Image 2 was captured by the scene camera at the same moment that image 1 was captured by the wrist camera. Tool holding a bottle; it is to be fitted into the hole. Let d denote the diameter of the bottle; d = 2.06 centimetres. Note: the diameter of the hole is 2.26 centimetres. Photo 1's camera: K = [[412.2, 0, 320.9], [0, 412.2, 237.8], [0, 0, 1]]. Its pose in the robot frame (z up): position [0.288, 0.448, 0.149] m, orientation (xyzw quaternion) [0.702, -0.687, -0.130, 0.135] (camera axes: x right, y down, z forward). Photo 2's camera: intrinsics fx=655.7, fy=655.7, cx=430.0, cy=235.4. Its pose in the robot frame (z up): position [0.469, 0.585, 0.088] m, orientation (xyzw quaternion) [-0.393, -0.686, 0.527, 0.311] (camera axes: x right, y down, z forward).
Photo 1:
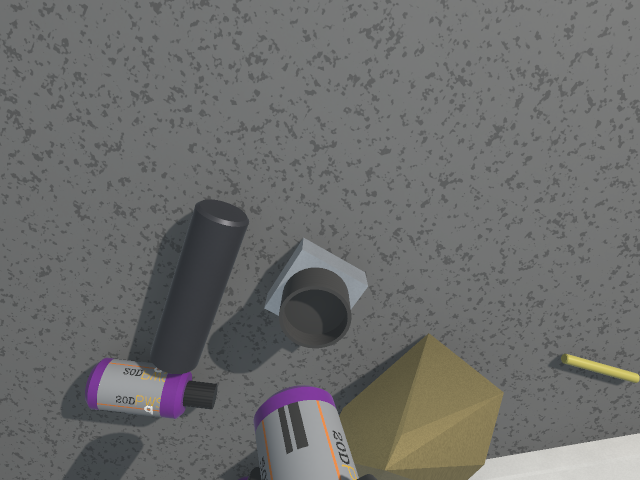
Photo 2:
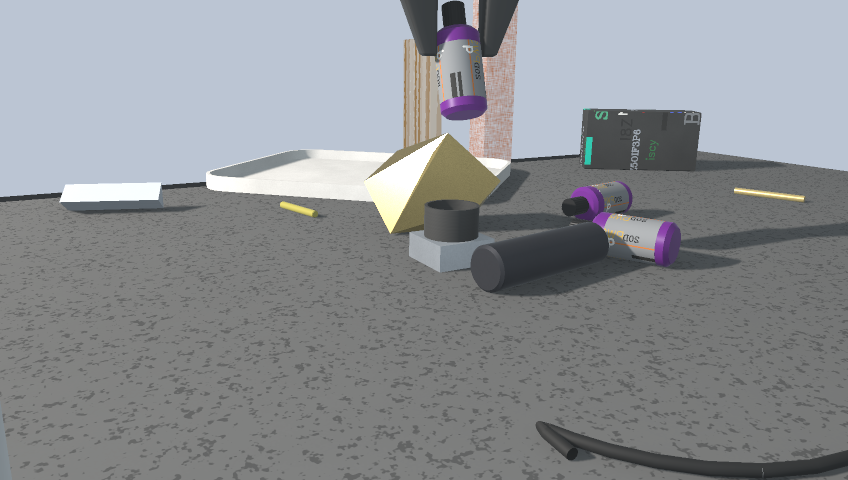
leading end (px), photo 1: [293, 406]
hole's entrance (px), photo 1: [315, 318]
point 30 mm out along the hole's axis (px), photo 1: [313, 377]
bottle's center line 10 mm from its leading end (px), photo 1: [301, 443]
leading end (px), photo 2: [464, 115]
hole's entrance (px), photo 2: [451, 204]
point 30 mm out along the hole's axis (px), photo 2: [453, 138]
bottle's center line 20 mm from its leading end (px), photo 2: [459, 70]
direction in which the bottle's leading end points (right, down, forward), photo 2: [0.10, 0.99, -0.08]
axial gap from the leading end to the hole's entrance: 40.5 mm
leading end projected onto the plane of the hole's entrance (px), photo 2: [462, 206]
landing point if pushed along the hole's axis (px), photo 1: [300, 318]
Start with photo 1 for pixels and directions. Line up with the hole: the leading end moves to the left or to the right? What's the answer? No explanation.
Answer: right
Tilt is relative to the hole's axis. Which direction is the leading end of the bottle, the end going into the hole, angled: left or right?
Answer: left
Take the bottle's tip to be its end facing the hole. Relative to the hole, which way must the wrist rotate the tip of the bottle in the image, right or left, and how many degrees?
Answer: Right, 16 degrees
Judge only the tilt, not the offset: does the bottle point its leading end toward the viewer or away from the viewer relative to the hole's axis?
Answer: toward
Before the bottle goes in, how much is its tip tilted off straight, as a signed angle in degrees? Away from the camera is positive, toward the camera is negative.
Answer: -13°
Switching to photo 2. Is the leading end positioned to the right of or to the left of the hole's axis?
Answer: right
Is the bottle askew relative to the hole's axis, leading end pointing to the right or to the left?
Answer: right
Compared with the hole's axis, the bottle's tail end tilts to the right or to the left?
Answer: left
